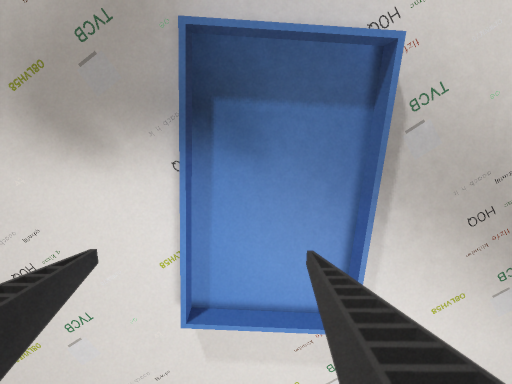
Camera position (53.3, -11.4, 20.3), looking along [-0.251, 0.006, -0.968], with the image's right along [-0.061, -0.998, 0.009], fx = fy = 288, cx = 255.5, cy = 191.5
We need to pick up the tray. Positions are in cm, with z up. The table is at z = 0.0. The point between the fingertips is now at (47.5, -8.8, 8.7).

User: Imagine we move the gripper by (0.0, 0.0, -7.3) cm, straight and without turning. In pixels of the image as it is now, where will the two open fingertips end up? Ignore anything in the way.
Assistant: (153, 206) and (287, 207)

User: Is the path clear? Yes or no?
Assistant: Yes

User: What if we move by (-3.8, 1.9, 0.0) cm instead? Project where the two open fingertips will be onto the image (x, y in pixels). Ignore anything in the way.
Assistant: (73, 332) and (268, 333)

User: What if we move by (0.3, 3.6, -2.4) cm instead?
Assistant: (51, 233) and (228, 235)

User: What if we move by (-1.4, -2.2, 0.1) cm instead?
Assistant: (151, 282) and (356, 283)

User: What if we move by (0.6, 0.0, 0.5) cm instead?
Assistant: (88, 247) and (308, 249)

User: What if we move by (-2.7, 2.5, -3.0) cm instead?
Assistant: (91, 277) and (253, 278)

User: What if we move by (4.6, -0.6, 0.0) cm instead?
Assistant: (89, 151) and (318, 154)
